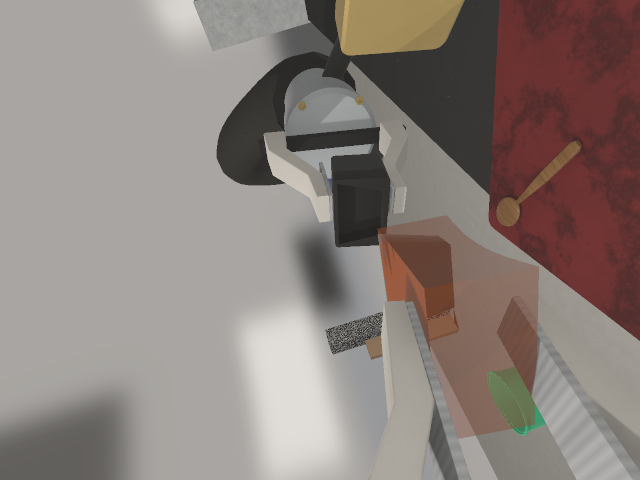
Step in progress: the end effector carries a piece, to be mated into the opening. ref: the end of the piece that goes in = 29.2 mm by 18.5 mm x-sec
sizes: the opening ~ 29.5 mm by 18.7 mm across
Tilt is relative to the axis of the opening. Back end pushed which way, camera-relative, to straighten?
Away from the camera.
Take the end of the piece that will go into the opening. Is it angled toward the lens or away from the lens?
Away from the lens
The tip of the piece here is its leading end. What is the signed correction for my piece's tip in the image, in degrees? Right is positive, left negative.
8°
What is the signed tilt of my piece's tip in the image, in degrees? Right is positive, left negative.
-8°
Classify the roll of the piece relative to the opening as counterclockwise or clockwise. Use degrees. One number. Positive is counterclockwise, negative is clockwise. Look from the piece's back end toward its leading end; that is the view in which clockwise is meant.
7
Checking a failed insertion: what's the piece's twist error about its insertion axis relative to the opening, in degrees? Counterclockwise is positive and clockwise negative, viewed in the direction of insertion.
7°
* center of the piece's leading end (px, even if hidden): (410, 269)
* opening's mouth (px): (360, 215)
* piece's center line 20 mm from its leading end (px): (435, 300)
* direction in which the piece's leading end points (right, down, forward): [-0.05, -0.30, 0.95]
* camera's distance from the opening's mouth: 13.0 cm
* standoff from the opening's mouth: 33.2 mm
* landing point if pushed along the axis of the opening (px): (391, 213)
